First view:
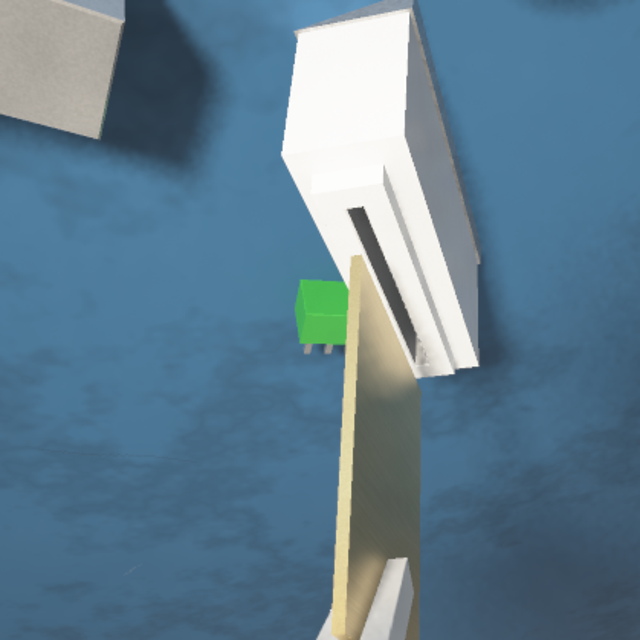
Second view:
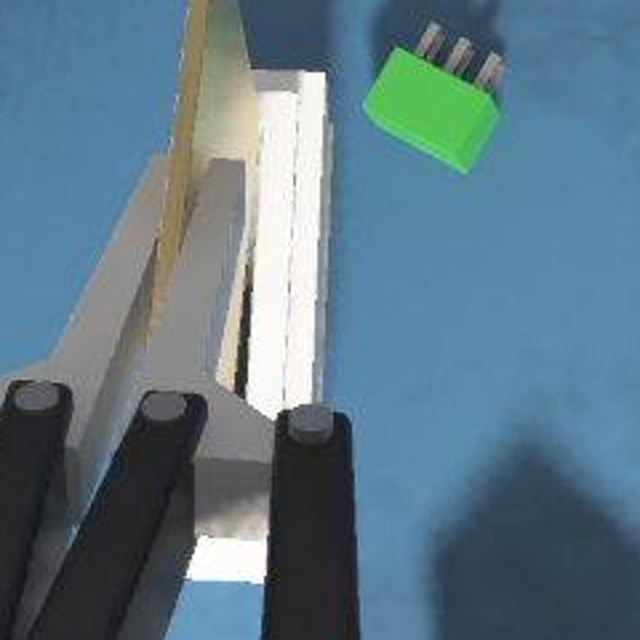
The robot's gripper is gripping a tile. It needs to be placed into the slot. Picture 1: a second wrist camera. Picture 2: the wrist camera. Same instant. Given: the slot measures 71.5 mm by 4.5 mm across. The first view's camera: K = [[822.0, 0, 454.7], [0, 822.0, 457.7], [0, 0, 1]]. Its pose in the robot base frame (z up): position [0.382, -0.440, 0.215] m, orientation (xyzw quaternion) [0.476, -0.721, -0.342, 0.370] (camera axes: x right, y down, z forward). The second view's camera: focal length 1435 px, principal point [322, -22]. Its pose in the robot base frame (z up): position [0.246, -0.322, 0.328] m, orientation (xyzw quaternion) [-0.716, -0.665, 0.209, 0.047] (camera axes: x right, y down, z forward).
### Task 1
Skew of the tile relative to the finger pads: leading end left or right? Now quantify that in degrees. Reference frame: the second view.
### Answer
2° left
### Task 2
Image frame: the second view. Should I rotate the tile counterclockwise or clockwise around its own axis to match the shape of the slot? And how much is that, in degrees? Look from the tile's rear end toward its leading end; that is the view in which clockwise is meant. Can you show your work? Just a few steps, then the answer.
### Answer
Across its leading end, its midline runs from [227, 295] to [242, 297]
Matched to the slot, that would run from [227, 296] to [242, 296]
So it's rolled about 2° clockwise
So: 2° counterclockwise
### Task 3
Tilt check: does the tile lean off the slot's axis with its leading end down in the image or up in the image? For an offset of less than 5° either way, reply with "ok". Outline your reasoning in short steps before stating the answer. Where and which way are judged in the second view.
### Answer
Leading end at [235, 296]
50 mm back along its center line: [210, 231]
If it were straight, that would be at [209, 251]
The difference has a component of 19.3 px up in the image
At about 6.49 px/mm, that's 19.3 / 6.49 = 3.0 mm
Its rear end leans asin(3.0 / 50) = 3° that way, so its leading end points down in the image
So: ok
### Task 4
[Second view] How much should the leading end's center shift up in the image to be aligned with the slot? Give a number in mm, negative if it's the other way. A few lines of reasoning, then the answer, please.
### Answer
Leading end at [235, 296], slot at [240, 303]
Gap along the axis ≈ 12.7 mm
Pushed straight in, it lands at [240, 305]
Its miss has a component of 2.6 px down in the image
Scale that way ≈ 5.22 px/mm
Offset = 2.6 / 5.22 = 0.5 mm
So: +0.5
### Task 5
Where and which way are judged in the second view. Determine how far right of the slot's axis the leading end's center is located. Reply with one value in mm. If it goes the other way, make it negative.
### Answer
0.0
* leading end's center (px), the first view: [390, 332]
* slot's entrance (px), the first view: [392, 297]
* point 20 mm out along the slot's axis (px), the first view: [390, 354]
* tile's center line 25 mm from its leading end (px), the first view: [388, 410]
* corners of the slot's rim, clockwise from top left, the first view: [346, 210], [363, 207], [428, 364], [415, 366]
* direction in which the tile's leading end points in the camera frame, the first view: [-0.01, -0.91, 0.41]
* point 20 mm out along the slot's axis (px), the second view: [232, 288]
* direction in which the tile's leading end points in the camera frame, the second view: [0.02, 0.40, 0.92]
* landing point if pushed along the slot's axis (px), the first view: [392, 296]
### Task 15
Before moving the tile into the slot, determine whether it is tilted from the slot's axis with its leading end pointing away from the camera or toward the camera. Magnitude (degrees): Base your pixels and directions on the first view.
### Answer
3° toward
